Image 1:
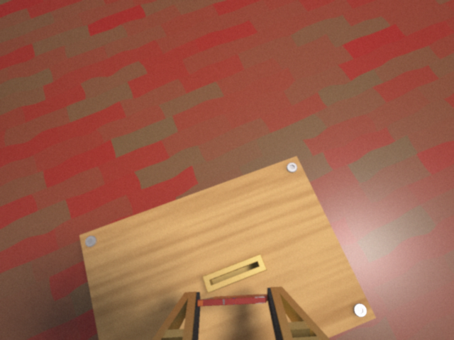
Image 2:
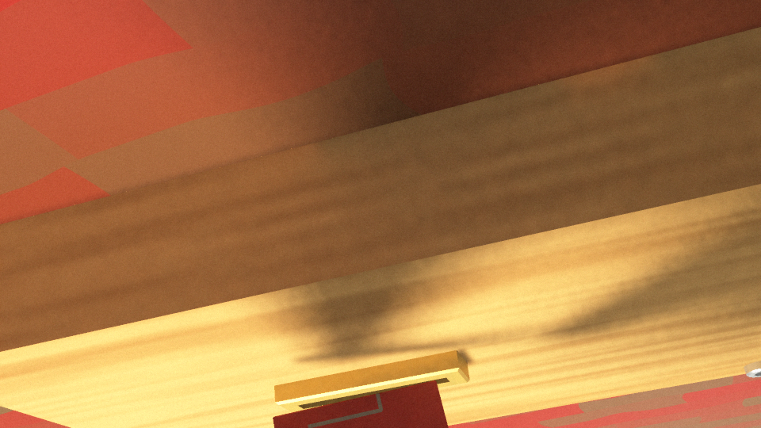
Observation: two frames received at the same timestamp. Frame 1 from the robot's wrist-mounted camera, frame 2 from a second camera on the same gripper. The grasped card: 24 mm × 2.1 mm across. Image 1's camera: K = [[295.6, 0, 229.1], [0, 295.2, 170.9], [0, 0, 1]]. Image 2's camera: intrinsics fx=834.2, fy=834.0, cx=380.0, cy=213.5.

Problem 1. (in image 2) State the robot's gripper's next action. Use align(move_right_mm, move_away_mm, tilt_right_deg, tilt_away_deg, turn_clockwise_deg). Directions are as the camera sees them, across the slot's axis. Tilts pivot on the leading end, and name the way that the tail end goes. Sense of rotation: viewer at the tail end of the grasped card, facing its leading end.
align(2.7, 10.6, -7, -1, -17)
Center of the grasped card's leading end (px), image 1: [242, 297]
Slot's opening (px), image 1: [234, 273]
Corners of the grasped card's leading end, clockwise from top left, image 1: [215, 296], [268, 293], [269, 298], [215, 301]
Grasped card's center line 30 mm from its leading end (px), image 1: [231, 301]
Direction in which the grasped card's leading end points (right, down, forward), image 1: [0.16, 0.35, 0.92]
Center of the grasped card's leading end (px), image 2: [355, 399]
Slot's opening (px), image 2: [372, 393]
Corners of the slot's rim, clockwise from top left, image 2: [297, 405], [446, 377], [450, 381], [303, 408]
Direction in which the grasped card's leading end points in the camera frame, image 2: [-0.22, -0.88, 0.43]
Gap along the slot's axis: 3 mm
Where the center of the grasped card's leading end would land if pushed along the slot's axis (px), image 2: [353, 376]
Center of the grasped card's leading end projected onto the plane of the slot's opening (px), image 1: [242, 297]

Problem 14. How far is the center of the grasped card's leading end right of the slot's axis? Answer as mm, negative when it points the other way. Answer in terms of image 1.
3

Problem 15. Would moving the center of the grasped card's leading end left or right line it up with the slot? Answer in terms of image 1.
Left
